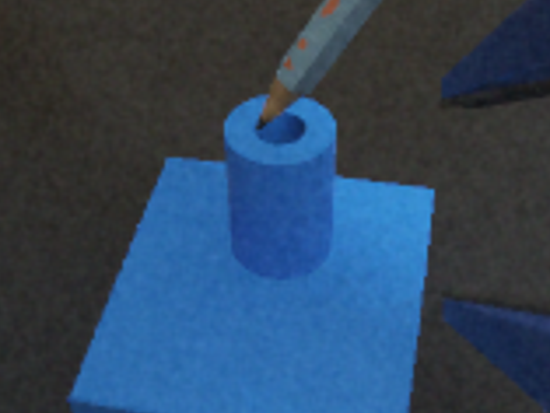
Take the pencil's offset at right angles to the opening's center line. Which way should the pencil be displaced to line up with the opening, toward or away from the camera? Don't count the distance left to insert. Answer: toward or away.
away
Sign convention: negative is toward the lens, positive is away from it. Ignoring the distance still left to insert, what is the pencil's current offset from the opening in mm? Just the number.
-12.4
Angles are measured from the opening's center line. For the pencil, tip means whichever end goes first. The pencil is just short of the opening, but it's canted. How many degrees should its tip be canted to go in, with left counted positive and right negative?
-28°
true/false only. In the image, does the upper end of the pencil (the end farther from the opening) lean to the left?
false
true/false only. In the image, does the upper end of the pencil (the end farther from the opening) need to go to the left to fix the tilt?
true
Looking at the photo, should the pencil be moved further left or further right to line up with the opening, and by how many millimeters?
Further right, 4.7 mm
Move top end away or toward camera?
away
